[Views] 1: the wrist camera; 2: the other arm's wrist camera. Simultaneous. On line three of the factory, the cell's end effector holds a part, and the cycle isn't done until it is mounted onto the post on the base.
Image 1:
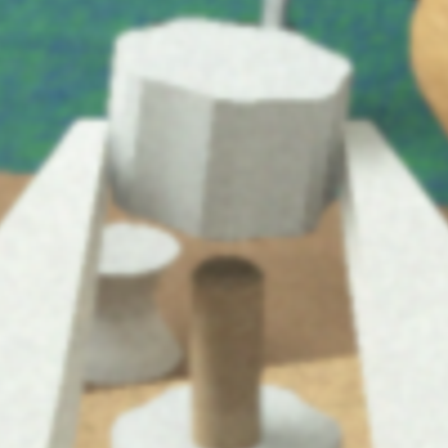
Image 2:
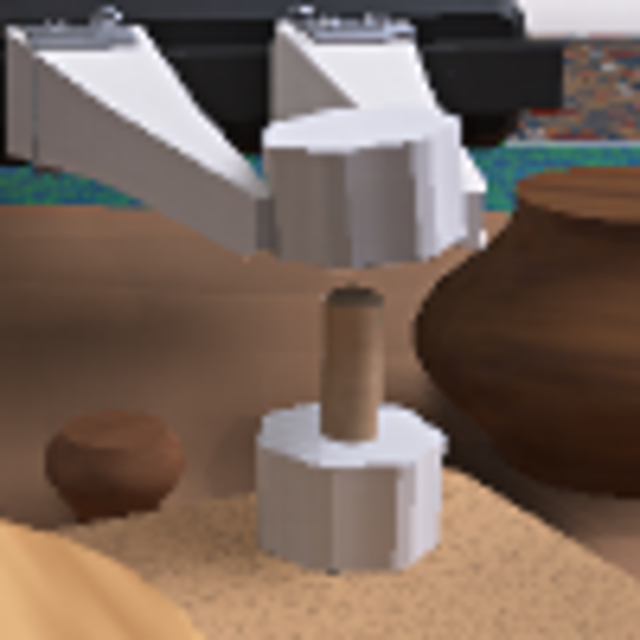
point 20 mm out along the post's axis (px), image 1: [226, 71]
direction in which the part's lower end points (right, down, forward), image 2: [0.11, 0.95, 0.30]
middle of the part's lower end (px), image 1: [218, 193]
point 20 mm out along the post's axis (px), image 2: [359, 129]
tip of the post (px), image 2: [353, 292]
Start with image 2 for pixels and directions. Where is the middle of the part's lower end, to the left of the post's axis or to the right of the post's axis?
right
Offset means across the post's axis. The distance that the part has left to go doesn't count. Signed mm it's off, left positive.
-1.3 mm
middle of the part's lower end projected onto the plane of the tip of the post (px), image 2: [364, 297]
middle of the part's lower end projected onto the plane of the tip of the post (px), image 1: [218, 258]
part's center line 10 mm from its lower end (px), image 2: [360, 161]
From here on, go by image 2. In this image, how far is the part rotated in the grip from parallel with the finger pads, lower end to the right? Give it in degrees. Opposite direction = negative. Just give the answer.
6
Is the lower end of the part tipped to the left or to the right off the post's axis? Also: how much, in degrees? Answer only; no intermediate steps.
right, 6°
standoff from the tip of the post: 6.7 mm
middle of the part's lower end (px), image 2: [366, 242]
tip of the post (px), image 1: [226, 266]
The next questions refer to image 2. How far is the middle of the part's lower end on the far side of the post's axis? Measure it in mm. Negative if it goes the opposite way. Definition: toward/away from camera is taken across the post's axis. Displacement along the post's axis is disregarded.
-1.7
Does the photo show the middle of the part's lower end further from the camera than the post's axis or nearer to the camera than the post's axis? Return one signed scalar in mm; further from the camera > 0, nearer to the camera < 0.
-1.7
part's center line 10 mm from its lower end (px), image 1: [229, 98]
